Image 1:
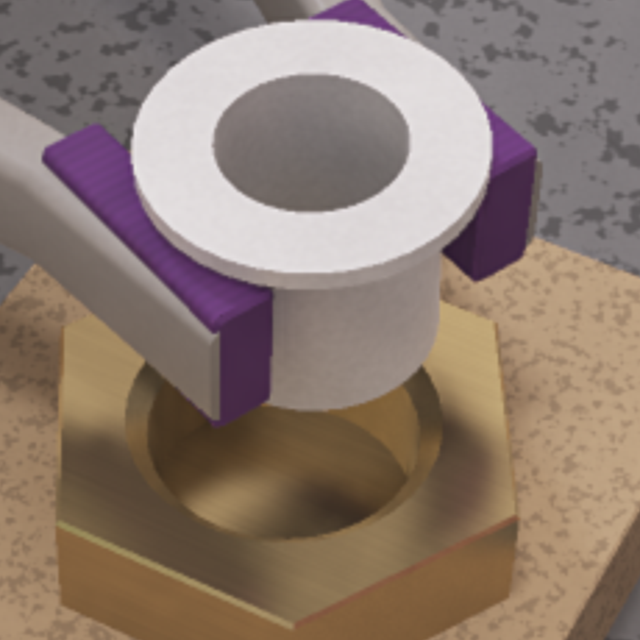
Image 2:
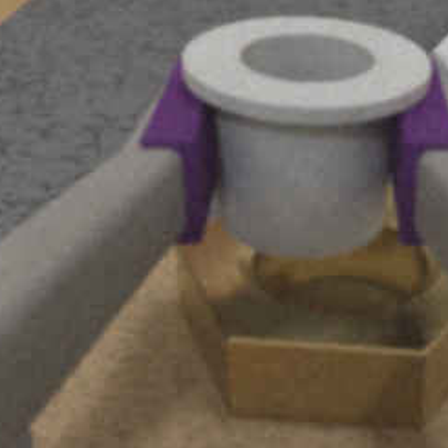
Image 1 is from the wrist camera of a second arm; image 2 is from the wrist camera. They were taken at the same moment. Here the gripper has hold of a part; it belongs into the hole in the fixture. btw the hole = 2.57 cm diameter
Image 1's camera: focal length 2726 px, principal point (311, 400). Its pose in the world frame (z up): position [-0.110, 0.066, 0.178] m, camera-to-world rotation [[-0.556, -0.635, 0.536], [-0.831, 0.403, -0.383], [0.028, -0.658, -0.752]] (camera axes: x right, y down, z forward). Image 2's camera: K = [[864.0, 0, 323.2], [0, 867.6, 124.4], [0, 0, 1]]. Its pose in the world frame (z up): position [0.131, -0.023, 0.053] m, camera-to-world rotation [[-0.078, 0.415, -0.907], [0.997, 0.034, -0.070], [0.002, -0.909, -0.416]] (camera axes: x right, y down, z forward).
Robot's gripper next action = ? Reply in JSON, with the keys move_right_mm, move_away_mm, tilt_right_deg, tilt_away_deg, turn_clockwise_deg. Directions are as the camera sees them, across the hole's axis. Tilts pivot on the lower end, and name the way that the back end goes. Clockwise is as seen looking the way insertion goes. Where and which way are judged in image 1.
{"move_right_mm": -2.5, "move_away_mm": -5.5, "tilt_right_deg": 2, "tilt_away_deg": 1, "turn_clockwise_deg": 0}
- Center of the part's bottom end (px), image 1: (315, 315)
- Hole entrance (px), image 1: (284, 417)
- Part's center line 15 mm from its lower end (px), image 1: (312, 201)
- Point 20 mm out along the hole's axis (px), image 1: (288, 268)
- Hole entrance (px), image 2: (340, 251)
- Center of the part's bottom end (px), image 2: (301, 210)
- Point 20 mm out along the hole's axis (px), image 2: (341, 123)
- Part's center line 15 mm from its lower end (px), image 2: (305, 110)
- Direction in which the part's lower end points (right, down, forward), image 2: [-0.05, 0.90, 0.43]
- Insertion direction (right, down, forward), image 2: [0.00, 0.91, 0.42]
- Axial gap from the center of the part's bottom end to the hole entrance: 0.0082 m
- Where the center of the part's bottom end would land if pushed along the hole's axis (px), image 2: (301, 261)
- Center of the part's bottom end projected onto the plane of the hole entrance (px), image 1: (312, 374)
